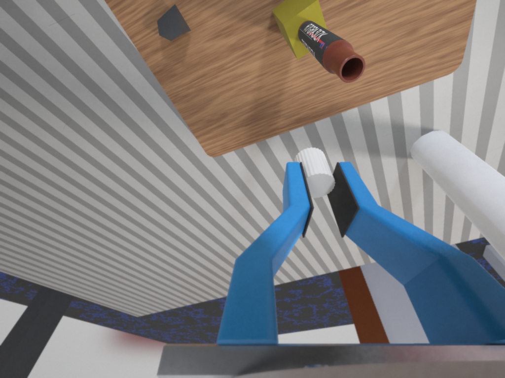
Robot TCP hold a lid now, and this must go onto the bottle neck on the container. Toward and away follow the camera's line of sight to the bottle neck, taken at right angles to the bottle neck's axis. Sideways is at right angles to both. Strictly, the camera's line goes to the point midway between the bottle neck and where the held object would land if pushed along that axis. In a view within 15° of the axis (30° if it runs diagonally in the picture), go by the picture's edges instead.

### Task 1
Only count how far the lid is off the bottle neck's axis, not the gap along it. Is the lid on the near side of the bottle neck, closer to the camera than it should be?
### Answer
No
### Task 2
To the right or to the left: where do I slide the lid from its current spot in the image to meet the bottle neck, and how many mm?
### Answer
To the right, 34.2 mm
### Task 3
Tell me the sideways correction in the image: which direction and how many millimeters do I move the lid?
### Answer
Right, 34.2 mm
